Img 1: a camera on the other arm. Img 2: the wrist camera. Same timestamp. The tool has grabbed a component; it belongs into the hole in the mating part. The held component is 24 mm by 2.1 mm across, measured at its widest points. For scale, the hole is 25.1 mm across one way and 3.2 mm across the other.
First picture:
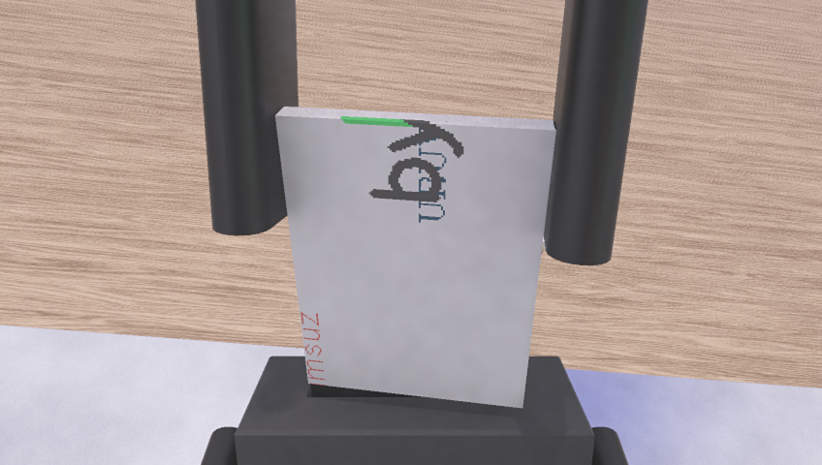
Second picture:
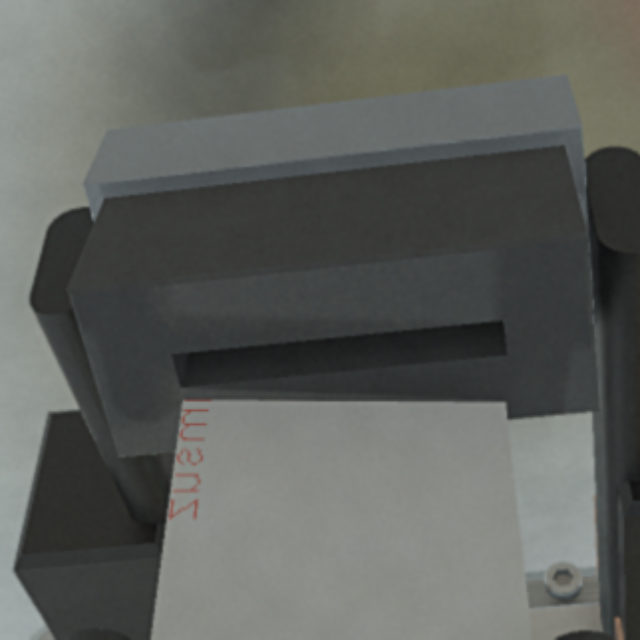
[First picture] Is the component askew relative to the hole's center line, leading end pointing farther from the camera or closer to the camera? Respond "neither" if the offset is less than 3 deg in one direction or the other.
Farther
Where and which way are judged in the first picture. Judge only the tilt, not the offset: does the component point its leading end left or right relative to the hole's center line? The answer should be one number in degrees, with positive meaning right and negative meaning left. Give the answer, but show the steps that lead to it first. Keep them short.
Leading end at [414, 390]
30 mm back along its center line: [413, 138]
If it were straight, that would be at [414, 120]
The difference has a component of 1.0 px left
At about 10.86 px/mm, that's 1.0 / 10.86 = 0.1 mm
Its tail end leans asin(0.1 / 30) = 0° that way
Final answer: 0
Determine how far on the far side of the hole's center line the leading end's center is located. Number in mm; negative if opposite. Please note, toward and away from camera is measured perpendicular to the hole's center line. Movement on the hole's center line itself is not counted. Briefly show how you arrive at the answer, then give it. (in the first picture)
The first picture: leading end at [414, 390], hole at [414, 389]
The second picture: leading end at [344, 408], hole at [338, 354]
Let g be the gap along the axis, d the offset away from the first picture's camera, and s the offset to the right in the first picture
s ≈ 0.0 mm
In the first picture it looks -0.1 mm out along the axis: 0.84 g + 0.54 d = -0.1
In the second picture it looks 4.0 mm out along the axis: 0.6 g - 0.78 d - 0.16 s = 4.0
Solving: g = 2.1 mm, d = -3.5 mm
Final answer: -3.5
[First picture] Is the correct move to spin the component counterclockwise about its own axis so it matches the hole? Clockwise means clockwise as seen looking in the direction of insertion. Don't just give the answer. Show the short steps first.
Across its leading end, its midline runs from [311, 378] to [522, 402]
Matched to the hole, that would run from [307, 390] to [521, 389]
So it's rolled about 9° clockwise
Final answer: Yes
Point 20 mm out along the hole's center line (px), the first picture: [414, 228]
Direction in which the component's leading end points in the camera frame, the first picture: [0.00, 0.86, 0.50]
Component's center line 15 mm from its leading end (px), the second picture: [342, 589]
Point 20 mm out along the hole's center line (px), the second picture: [325, 554]
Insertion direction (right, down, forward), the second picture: [0.03, -0.48, 0.88]
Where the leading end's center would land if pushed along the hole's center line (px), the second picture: [345, 390]
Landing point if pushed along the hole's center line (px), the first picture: [414, 406]
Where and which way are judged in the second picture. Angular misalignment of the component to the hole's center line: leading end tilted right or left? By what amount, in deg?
Left, 2 deg
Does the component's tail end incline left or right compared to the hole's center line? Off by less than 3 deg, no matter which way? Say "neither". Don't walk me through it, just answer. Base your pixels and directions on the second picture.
neither
